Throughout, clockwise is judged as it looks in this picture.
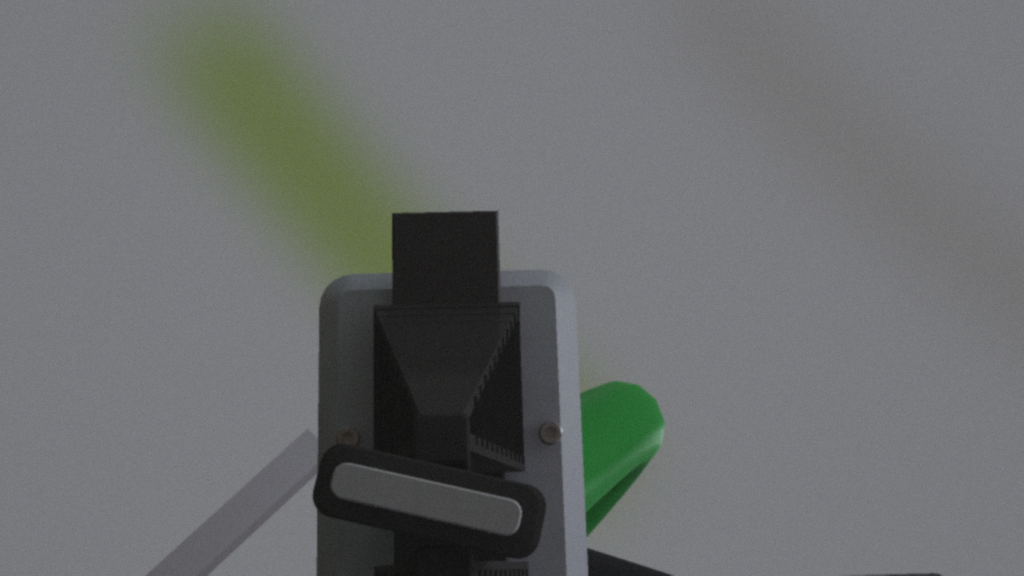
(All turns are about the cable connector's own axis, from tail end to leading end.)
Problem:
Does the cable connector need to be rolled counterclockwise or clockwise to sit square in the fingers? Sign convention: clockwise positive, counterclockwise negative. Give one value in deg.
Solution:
-14
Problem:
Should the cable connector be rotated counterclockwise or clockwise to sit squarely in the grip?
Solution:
counterclockwise
